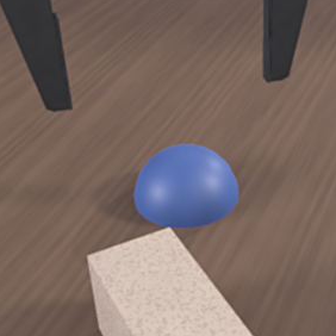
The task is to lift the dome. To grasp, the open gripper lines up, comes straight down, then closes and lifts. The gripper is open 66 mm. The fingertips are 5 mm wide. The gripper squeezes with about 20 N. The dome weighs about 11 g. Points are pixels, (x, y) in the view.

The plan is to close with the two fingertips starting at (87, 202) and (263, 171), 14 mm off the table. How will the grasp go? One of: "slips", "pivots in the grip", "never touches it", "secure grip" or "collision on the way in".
slips
